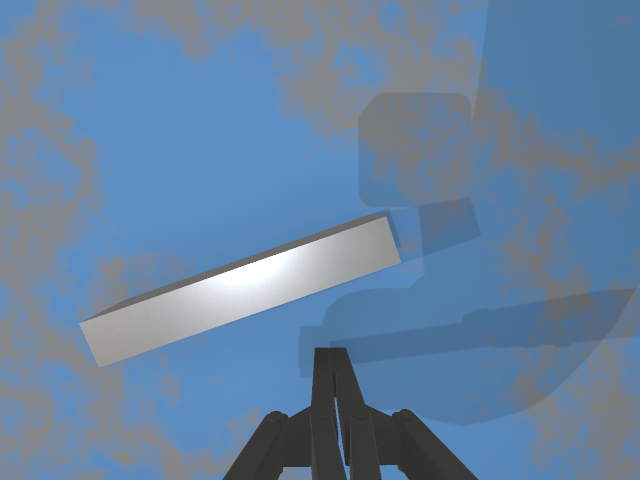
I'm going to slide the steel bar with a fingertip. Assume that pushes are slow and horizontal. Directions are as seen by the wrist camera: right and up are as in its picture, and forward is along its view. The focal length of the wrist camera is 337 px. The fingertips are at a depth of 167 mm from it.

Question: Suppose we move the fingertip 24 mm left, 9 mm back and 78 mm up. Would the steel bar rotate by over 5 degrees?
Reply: Yes.

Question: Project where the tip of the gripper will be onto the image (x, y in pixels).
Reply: (279, 199)

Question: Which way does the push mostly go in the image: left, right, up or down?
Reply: up
